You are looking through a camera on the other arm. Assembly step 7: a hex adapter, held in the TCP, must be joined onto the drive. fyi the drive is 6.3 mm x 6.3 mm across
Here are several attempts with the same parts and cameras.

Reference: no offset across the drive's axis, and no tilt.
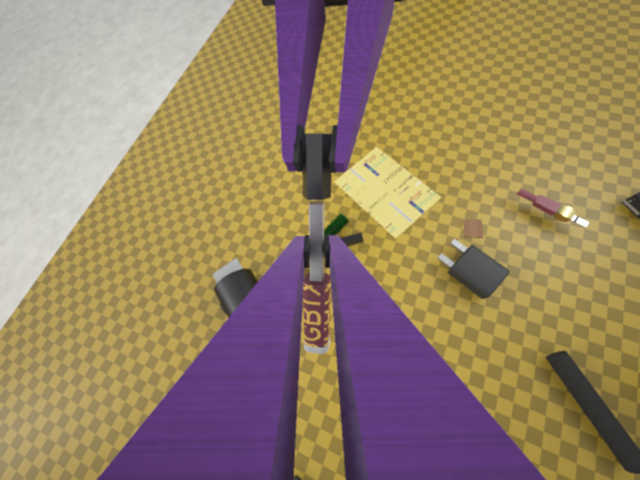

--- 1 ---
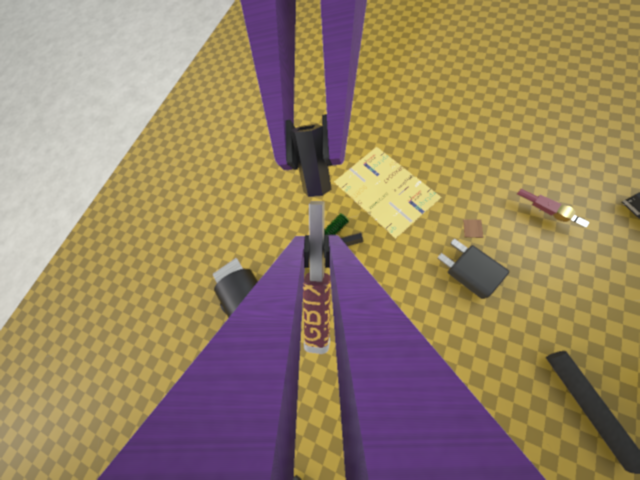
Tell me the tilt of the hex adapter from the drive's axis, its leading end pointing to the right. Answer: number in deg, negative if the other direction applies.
9.3
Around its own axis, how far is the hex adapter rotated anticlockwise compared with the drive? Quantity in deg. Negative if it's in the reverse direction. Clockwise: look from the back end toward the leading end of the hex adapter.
0.0
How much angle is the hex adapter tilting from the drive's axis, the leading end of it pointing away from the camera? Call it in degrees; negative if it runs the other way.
11.7
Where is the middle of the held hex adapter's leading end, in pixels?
(317, 191)
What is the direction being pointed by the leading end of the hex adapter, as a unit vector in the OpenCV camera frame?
[0.16, 0.82, 0.55]

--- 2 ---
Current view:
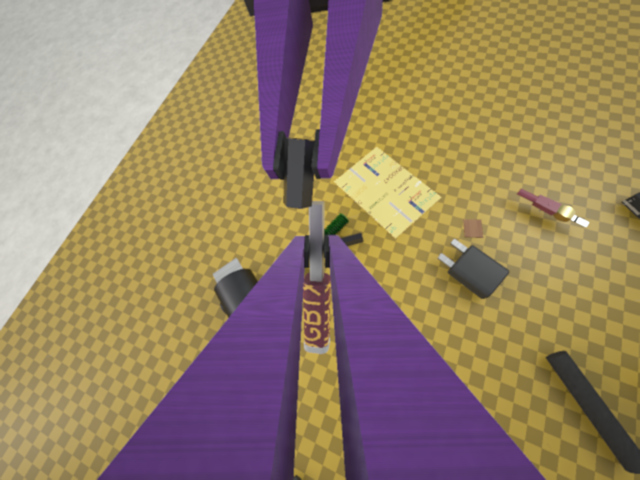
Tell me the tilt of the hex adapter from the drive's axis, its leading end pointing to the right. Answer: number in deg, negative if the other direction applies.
-4.5
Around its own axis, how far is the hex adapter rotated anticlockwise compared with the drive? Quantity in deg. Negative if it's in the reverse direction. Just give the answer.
-2.0
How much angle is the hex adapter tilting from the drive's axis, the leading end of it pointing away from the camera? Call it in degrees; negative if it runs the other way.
0.4
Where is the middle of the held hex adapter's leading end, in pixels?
(297, 205)
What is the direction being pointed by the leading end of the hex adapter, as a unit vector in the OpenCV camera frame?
[-0.08, 0.92, 0.38]
